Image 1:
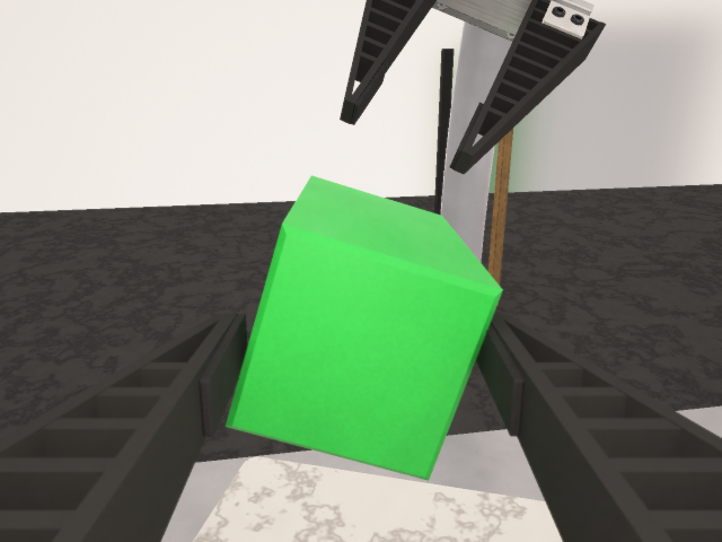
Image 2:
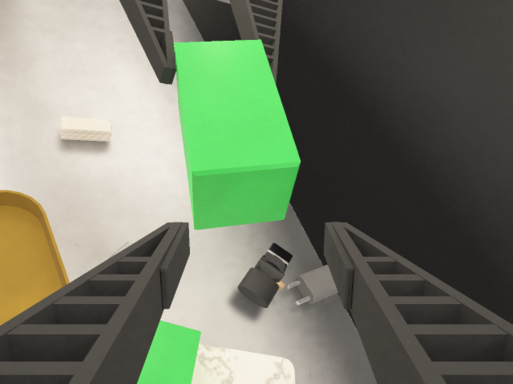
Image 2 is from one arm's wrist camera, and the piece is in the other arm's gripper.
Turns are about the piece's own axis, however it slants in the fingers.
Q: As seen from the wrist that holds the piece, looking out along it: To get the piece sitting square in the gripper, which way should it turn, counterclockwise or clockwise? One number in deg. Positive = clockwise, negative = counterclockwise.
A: -17
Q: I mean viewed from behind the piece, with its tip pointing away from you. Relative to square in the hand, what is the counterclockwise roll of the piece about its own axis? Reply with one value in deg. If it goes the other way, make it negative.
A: -17
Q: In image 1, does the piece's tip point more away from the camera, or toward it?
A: away
